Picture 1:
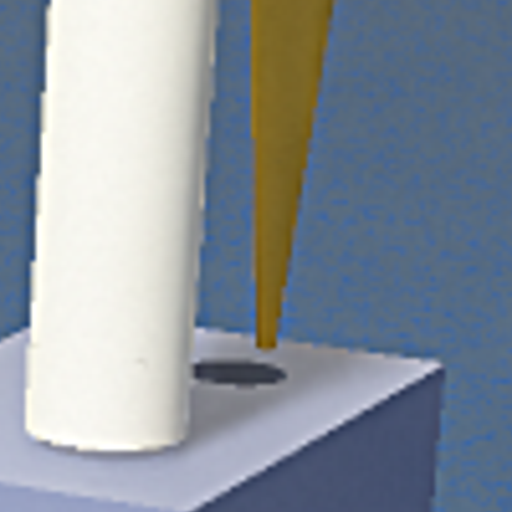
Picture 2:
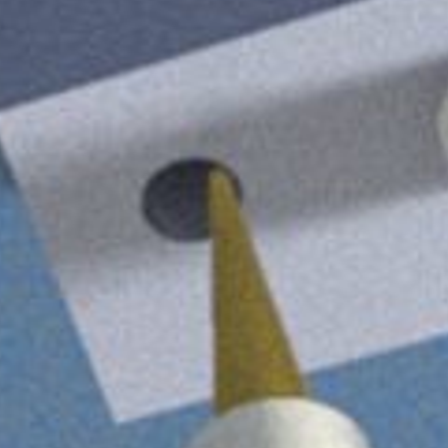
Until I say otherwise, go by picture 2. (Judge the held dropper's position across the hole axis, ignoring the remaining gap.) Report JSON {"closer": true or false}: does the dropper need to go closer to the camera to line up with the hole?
{"closer": false}
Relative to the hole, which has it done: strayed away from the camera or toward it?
toward
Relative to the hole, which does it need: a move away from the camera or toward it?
away
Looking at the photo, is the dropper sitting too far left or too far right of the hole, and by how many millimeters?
Too far right, 2.3 mm
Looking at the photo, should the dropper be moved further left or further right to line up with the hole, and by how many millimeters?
Further left, 2.3 mm
